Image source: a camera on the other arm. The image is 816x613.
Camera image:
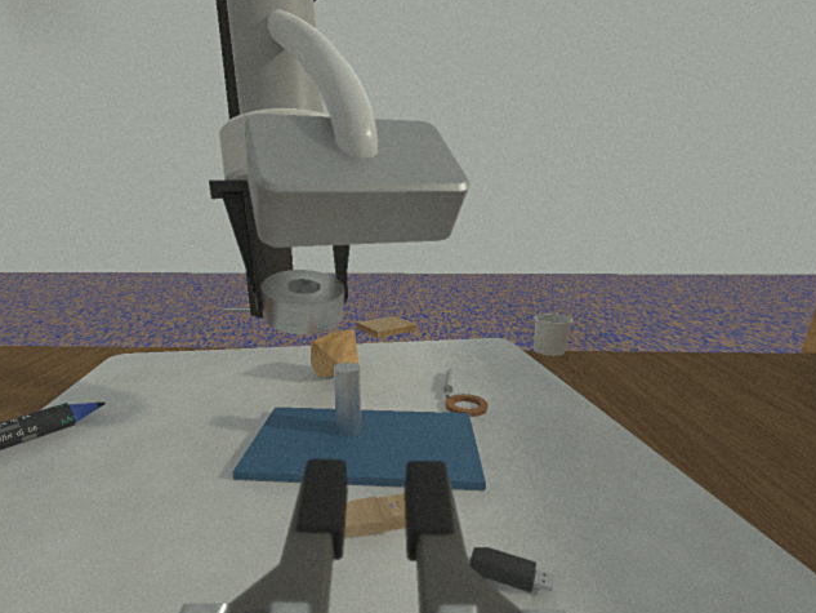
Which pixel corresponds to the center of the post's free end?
(347, 367)
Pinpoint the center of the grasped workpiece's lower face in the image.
(303, 314)
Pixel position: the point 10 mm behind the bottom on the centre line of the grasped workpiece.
(303, 299)
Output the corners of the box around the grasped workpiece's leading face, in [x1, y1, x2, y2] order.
[263, 296, 342, 334]
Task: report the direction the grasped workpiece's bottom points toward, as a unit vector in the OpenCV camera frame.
[-0.09, 0.82, 0.56]
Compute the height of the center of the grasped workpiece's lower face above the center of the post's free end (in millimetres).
33.5
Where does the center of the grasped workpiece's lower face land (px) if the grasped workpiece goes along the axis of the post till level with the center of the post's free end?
(306, 365)
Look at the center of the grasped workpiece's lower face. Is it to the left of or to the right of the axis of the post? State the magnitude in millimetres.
25.1 mm left
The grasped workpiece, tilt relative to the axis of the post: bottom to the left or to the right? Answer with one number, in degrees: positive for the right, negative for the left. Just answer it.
-3.6
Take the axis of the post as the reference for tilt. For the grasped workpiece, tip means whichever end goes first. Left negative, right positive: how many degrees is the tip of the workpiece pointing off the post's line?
-3.6°
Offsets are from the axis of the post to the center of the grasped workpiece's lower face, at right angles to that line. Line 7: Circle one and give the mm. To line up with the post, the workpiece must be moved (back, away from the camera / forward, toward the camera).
Forward, toward the camera, 6.0 mm
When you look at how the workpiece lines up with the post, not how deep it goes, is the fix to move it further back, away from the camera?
No
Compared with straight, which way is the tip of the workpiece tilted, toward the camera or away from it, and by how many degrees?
Away from the camera, 14.4°
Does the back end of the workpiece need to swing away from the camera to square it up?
Yes
